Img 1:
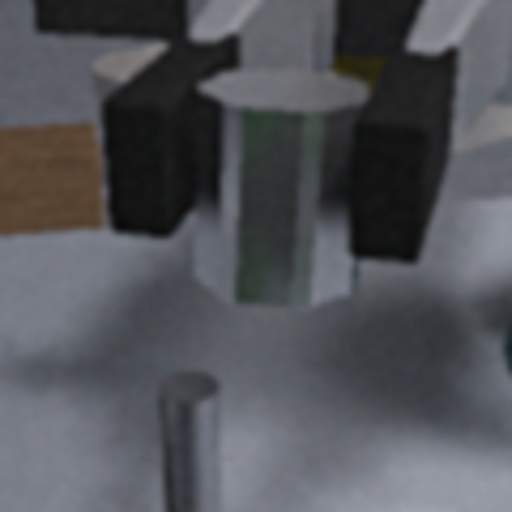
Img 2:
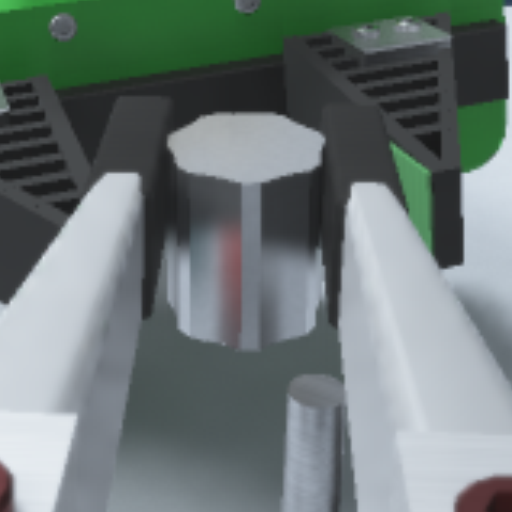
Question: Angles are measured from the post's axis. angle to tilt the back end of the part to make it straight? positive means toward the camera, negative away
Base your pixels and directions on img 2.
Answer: -4°
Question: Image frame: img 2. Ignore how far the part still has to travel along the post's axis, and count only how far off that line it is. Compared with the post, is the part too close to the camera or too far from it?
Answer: Too close
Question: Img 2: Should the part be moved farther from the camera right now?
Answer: Yes
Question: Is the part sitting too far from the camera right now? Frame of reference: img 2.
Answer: No
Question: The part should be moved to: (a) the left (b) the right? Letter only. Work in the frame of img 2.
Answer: b
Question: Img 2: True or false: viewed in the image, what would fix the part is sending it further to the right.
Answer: True
